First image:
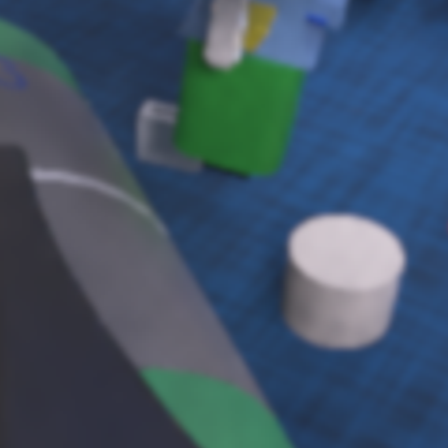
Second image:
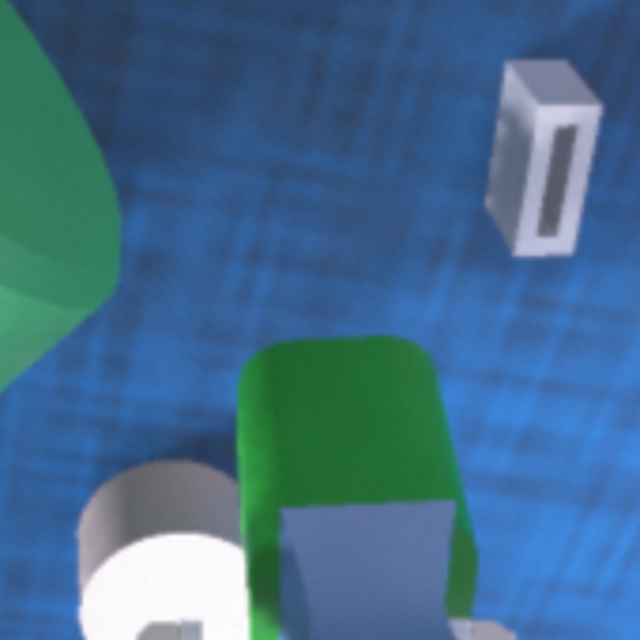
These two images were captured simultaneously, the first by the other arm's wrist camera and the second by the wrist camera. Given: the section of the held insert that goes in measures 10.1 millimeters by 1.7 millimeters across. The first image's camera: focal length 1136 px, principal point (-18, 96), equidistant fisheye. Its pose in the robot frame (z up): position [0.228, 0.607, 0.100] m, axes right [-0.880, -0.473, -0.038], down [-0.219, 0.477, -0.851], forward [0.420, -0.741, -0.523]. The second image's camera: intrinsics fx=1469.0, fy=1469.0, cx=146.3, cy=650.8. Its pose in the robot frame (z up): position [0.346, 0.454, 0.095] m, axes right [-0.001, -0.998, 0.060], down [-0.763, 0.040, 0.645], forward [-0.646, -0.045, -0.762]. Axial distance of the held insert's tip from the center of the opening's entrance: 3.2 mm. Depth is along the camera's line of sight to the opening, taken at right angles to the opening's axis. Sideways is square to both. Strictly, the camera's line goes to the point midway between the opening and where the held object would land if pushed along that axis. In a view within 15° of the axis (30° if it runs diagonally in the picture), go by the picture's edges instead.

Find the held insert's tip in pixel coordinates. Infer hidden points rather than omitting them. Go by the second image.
(326, 382)
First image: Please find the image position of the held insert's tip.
(225, 171)
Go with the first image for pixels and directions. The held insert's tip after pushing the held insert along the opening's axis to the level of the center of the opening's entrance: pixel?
(223, 184)
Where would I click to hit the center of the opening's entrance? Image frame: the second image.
(556, 182)
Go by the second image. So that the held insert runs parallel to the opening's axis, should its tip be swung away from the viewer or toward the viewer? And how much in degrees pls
3.4° away
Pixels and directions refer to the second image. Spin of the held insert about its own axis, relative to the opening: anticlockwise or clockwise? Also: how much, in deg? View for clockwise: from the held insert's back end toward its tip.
3.5° anticlockwise
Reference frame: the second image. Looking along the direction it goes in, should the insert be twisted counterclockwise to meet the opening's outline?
No.
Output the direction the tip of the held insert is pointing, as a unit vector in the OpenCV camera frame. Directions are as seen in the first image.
[-0.02, 0.80, 0.61]
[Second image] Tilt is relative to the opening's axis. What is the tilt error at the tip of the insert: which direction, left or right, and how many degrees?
Right, 5.8°
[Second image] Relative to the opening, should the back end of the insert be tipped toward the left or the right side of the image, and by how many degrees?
Toward the right side, 5.8 degrees
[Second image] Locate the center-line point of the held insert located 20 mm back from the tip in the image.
(346, 518)
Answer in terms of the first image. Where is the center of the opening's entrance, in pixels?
(174, 114)
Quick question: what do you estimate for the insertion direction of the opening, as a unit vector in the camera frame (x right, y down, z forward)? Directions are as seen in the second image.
[-0.06, -0.65, 0.76]
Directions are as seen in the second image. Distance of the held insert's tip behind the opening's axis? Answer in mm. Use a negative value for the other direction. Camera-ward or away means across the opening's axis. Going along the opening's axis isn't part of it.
6.0
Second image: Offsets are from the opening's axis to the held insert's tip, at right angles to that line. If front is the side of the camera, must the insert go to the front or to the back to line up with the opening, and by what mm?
To the front, 6.0 mm.
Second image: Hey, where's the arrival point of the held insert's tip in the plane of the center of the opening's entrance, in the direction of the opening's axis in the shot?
(321, 365)
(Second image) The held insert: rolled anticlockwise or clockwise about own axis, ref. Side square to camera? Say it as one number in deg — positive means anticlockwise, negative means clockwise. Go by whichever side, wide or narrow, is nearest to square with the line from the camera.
-8.1
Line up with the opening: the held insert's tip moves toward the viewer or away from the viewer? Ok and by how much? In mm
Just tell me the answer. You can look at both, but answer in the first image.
24.4 mm away
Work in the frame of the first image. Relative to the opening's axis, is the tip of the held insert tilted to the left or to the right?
Left
